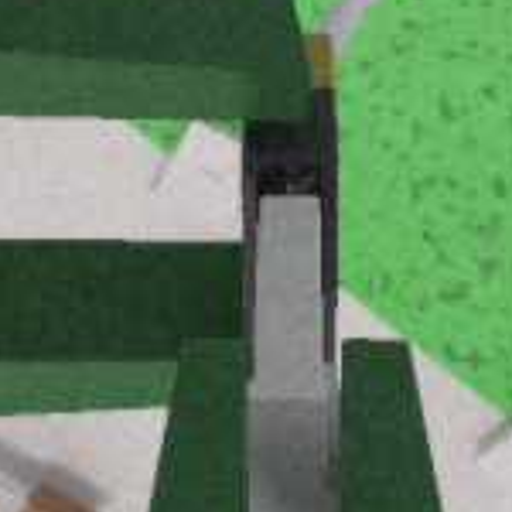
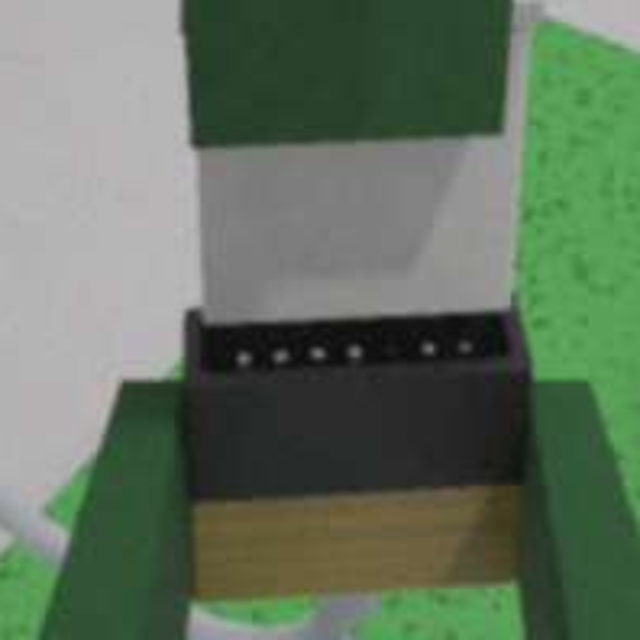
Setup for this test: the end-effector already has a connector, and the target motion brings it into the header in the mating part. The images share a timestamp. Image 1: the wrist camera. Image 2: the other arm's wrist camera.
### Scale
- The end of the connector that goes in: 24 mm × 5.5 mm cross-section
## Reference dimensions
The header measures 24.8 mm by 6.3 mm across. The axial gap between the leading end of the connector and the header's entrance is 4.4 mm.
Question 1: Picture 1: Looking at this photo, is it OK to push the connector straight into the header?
Yes. It's lined up and straight, so slide it straight in.

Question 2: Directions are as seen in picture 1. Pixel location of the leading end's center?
(289, 302)

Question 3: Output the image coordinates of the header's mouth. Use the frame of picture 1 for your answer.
(290, 275)

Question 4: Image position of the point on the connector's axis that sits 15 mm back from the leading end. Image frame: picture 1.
(288, 411)

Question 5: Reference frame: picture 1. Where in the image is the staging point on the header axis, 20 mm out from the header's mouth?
(289, 416)

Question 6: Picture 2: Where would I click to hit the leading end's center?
(355, 295)

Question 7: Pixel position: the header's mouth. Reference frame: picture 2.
(355, 338)

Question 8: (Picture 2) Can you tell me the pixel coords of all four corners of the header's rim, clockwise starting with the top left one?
(201, 318), (500, 303), (514, 357), (200, 374)

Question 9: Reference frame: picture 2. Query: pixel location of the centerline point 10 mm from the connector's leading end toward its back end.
(356, 193)

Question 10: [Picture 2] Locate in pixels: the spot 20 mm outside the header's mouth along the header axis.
(357, 133)

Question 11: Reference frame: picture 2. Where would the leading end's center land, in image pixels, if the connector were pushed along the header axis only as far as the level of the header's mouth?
(354, 338)

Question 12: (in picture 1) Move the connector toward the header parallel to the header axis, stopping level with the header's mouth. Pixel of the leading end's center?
(290, 274)

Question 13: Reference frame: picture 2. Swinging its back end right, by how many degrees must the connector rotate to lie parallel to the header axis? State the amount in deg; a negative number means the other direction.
0
